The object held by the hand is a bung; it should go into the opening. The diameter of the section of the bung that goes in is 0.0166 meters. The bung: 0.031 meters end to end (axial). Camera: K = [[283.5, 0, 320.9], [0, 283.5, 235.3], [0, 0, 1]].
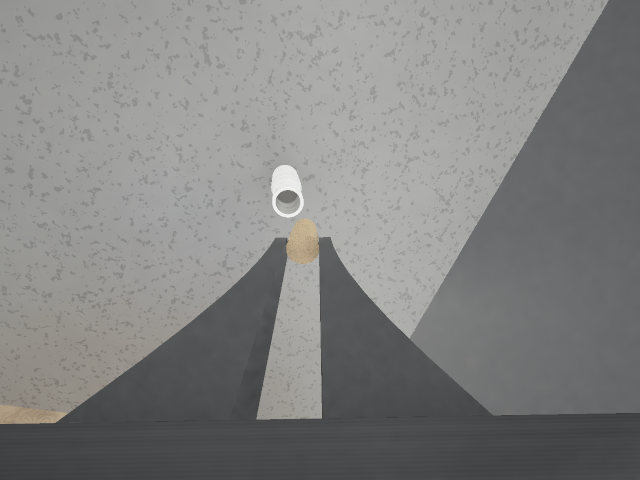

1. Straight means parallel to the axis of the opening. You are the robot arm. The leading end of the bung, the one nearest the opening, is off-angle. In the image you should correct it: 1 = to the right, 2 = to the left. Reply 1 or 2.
2
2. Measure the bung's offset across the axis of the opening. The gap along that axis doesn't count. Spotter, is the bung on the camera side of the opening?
No
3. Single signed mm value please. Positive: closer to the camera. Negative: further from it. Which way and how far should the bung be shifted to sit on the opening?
13.5
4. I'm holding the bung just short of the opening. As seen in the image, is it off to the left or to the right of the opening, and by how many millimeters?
To the right, 7.6 mm
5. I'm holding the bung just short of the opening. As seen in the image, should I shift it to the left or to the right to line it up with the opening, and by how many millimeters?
To the left, 7.6 mm
